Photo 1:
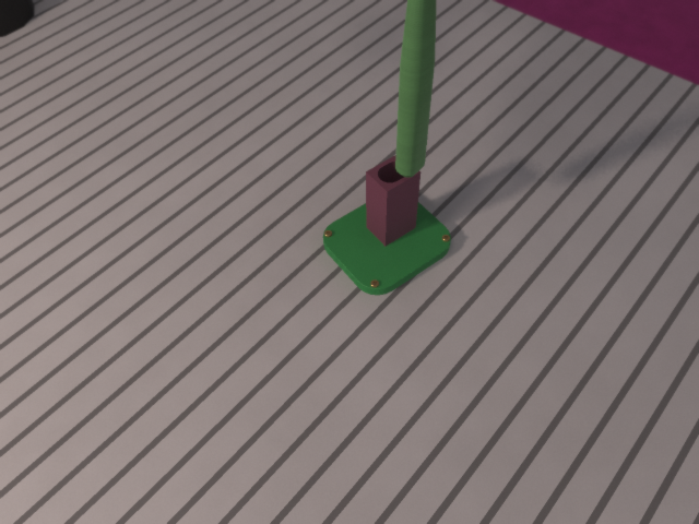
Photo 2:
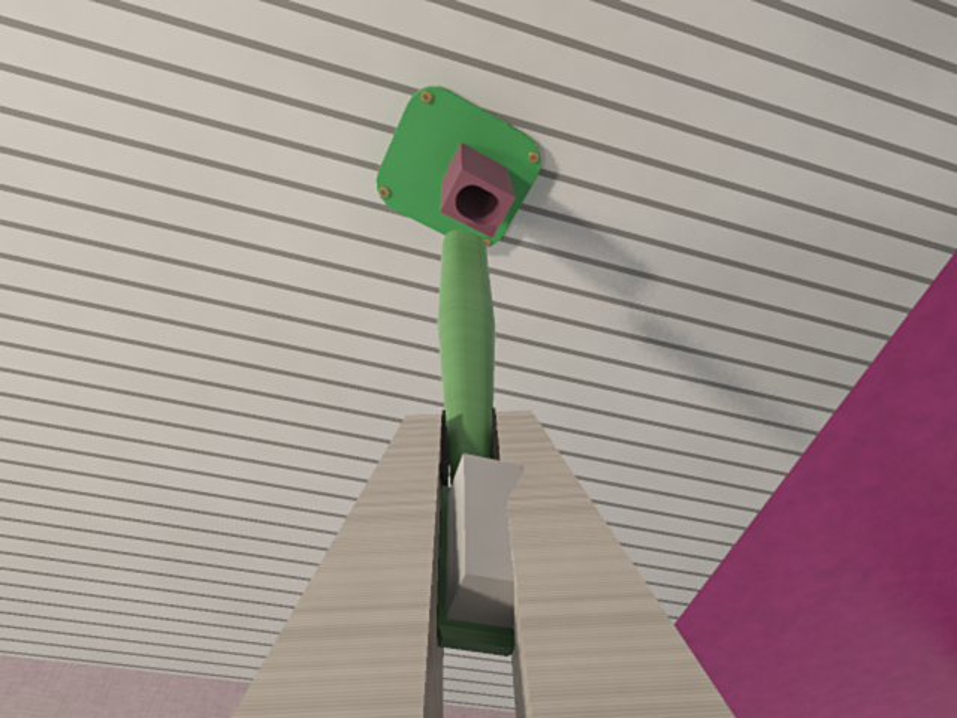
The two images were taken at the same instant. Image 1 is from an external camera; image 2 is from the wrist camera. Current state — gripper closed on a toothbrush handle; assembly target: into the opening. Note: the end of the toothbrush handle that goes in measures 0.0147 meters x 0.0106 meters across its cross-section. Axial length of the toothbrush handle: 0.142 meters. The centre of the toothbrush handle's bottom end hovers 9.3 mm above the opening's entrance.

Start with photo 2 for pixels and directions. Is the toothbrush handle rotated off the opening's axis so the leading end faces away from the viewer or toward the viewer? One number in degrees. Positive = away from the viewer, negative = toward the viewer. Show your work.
If it were straight, the toothbrush handle would be seen about 21° from end-on
It's seen about 21° from end-on
Its tail end leans 21 - 21 = 0°
Answer: 0
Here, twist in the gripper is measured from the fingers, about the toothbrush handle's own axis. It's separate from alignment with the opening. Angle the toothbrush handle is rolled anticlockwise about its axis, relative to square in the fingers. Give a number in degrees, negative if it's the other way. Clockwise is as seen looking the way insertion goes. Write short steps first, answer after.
Across its leading end, its midline runs from [451, 239] to [476, 246]
Square in the fingers, that would run from [451, 243] to [477, 242]
So it's rolled about 18° clockwise
Answer: -18
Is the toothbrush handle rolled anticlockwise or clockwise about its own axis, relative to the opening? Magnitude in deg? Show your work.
Across its leading end, its midline runs from [451, 239] to [476, 246]
Matched to the opening, that would run from [452, 236] to [475, 248]
So it's rolled about 11° anticlockwise
Answer: 11 deg anticlockwise
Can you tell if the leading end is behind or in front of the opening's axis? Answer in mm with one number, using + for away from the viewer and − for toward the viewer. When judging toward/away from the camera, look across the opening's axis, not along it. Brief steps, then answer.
Photo 2: leading end at [464, 242], opening at [477, 204]
Photo 1: leading end at [409, 170], opening at [393, 171]
Let g be the gap along the axis, d the offset away from photo 2's camera, and s the offset to the right in photo 2
s ≈ -5.4 mm
In photo 2 it looks 11.7 mm out along the axis: 0.3 g + 0.95 d + 0.04 s = 11.7
In photo 1 it looks 0.7 mm out along the axis: 0.7 g - 0.22 d + 0.68 s = 0.7
Solving: g = 9.3 mm, d = 9.6 mm
Answer: 9.6
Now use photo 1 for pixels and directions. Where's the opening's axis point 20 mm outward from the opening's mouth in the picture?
[394, 140]
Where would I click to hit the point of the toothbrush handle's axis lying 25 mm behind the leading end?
[412, 129]
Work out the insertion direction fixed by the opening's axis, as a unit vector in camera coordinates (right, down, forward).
[0.03, 0.59, 0.81]
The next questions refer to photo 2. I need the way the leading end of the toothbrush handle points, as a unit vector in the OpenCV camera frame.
[-0.03, -0.53, 0.85]
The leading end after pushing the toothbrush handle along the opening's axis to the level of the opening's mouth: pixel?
[463, 233]
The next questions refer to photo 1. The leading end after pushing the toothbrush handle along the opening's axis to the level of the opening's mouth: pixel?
[408, 184]
